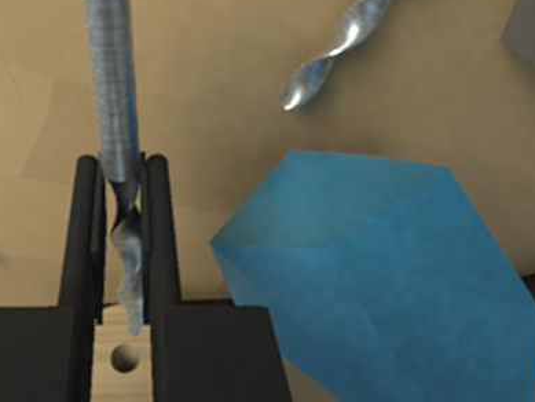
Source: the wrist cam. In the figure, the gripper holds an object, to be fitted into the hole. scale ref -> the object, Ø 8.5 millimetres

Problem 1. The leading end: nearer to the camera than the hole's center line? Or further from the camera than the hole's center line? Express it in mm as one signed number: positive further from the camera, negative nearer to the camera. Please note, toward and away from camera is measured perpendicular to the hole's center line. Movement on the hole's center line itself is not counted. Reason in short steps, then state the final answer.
Leading end at x=134, y=321, hole at x=125, y=358
Gap along the axis ≈ 21.6 mm
Pushed straight in, it lands at x=139, y=365
Its miss has a component of 10.0 px nearer to the camera
Scale that way ≈ 3.48 px/mm
Offset = 10.0 / 3.48 = 2.9 mm
=> -2.9
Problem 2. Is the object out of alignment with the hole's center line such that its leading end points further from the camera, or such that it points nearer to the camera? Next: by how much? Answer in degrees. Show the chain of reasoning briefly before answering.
If it were straight, the object would be seen about 32° from end-on
It's seen about 33° from end-on
Its rear end leans 33 - 32 = 1° further from the camera, so its leading end points nearer to the camera
=> 1° nearer
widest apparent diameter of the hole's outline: 30 px
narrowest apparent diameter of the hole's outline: 29 px
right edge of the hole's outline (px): x=139, y=355
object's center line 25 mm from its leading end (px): x=129, y=258
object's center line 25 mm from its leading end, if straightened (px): x=128, y=259
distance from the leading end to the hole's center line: 4.9 mm
